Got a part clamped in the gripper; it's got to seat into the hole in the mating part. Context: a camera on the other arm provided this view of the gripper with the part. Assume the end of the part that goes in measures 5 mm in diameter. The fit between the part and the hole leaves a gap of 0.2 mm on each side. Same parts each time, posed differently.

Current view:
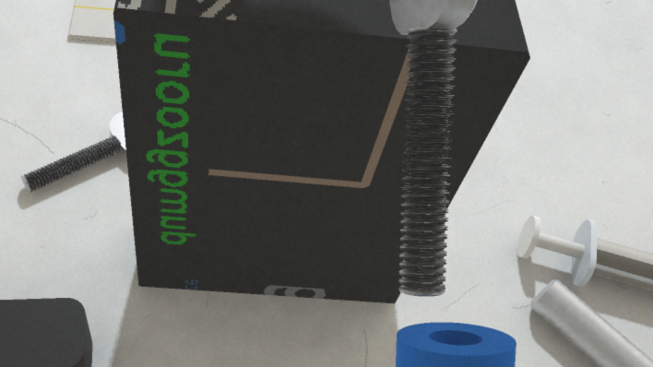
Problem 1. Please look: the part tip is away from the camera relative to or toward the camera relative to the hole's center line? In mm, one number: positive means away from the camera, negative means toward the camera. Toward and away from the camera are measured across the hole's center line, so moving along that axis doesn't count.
1.1
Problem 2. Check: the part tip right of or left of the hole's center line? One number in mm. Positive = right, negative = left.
-3.6
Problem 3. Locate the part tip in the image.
(421, 291)
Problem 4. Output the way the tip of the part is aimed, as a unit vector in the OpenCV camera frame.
[-0.01, 0.99, 0.16]
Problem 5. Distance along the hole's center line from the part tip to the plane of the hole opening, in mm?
4.4 mm

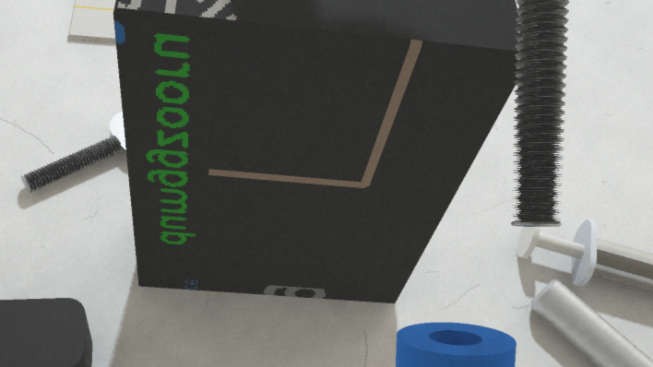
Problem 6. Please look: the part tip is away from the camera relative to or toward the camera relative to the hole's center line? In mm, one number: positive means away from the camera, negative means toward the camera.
2.4
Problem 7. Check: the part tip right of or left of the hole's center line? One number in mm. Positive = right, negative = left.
7.2
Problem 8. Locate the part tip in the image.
(535, 226)
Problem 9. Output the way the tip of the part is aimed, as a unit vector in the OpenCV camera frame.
[0.00, 1.00, 0.07]
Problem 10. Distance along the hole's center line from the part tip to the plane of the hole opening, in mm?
11.6 mm

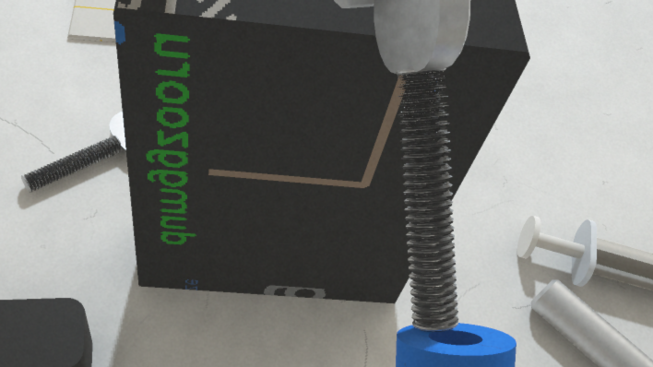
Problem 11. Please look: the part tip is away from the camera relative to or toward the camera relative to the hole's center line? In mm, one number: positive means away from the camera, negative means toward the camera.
1.9
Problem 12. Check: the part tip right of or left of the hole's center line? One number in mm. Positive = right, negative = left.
-2.1
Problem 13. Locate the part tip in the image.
(435, 324)
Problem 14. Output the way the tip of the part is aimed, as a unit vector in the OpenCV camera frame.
[0.10, 0.97, 0.22]
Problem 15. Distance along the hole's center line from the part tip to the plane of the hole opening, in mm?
0.7 mm

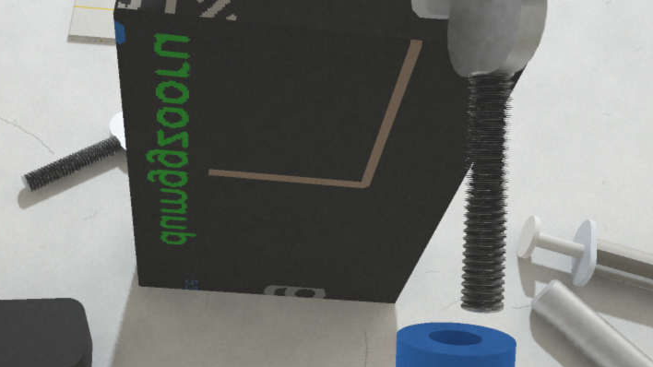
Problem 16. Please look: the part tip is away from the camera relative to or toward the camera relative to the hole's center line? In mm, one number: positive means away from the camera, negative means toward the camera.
9.7
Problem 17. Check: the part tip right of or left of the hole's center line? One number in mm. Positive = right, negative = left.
2.6
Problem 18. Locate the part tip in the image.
(481, 308)
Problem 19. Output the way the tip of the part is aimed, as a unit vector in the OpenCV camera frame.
[0.00, 0.99, 0.15]
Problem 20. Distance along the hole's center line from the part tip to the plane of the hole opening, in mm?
0.9 mm

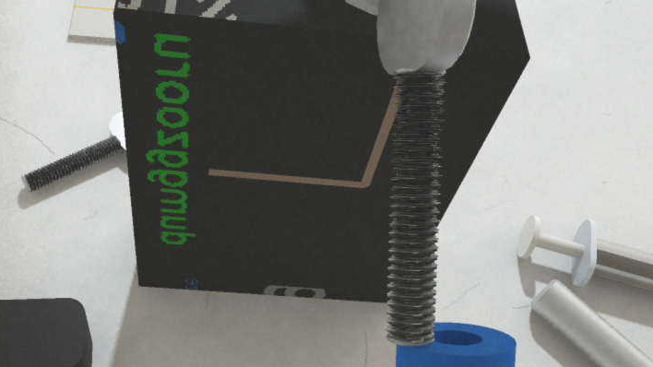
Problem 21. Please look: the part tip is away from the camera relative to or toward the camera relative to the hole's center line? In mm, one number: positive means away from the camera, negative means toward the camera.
-2.6
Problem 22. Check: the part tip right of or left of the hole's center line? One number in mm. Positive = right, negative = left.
-4.5
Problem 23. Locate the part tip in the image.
(410, 340)
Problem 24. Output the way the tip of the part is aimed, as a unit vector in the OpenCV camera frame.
[-0.01, 0.99, 0.16]
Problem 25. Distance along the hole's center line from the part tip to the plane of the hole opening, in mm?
0.2 mm

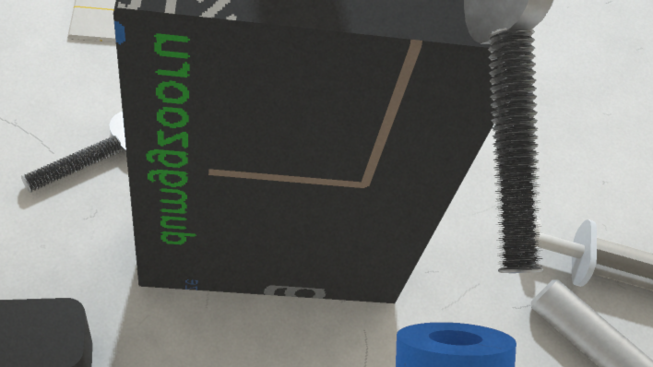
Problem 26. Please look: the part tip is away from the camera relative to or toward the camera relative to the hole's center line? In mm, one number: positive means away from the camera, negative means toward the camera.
8.9
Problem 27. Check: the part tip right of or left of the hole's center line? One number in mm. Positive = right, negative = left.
6.3
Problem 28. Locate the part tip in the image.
(520, 271)
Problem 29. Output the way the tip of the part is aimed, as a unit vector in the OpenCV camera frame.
[0.05, 1.00, 0.02]
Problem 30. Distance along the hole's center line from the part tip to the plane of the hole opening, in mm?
5.6 mm

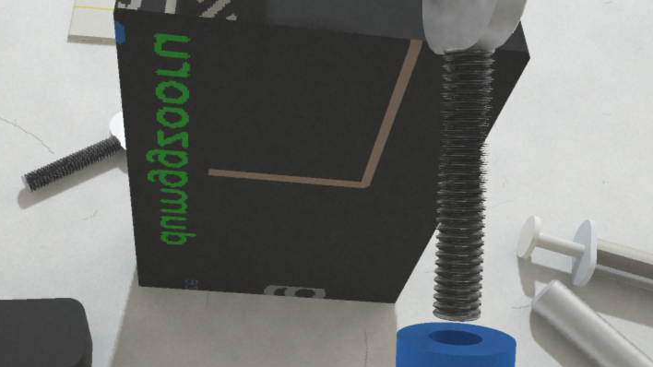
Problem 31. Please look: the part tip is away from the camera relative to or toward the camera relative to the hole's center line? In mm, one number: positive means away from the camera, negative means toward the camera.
0.0
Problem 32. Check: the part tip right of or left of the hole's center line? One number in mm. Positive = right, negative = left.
0.0
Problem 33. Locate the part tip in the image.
(456, 315)
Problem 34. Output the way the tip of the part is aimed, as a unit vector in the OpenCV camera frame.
[-0.01, 0.99, 0.16]
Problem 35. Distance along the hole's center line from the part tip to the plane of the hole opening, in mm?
2.3 mm

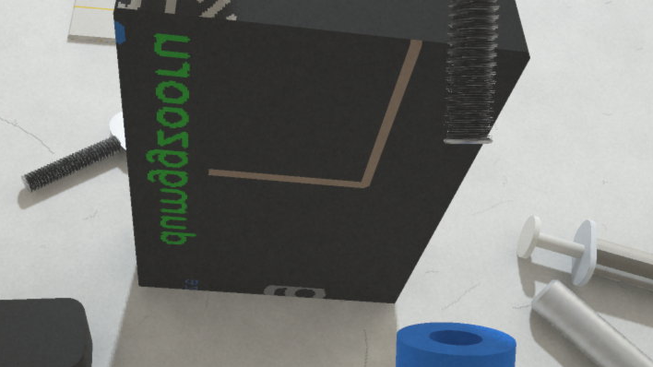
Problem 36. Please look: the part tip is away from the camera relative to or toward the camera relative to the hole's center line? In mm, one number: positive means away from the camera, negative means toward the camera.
1.3
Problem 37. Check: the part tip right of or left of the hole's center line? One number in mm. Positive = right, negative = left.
0.3
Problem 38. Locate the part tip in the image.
(467, 143)
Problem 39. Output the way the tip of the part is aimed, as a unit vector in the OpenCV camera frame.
[0.00, 0.98, 0.18]
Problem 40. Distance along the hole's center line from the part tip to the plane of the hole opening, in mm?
19.8 mm
